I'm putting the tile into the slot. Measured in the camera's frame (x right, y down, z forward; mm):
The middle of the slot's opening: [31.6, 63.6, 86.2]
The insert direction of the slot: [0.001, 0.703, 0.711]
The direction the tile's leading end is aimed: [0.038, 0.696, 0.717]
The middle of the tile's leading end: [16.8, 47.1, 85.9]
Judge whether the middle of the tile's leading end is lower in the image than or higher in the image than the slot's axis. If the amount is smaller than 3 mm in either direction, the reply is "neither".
higher

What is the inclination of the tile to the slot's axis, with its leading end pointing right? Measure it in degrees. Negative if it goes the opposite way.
2

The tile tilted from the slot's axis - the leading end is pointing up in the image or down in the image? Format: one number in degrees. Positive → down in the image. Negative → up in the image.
0

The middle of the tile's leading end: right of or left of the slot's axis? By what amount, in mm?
left, 14.8 mm
